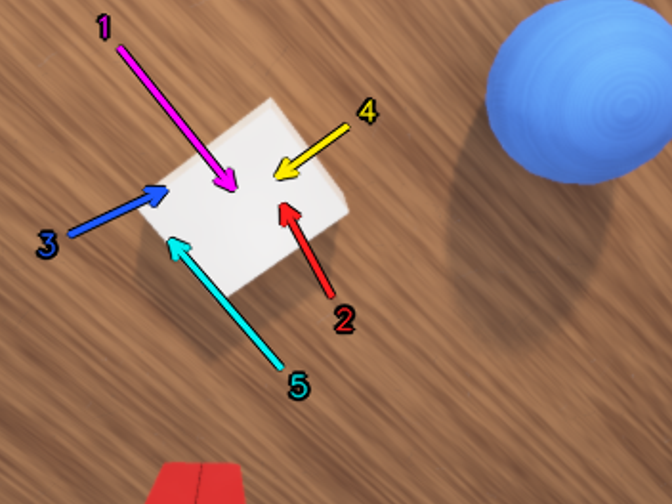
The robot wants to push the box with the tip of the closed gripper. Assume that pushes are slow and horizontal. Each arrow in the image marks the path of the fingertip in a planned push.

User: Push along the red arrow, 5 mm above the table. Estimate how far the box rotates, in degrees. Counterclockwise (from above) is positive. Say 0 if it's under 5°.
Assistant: 12
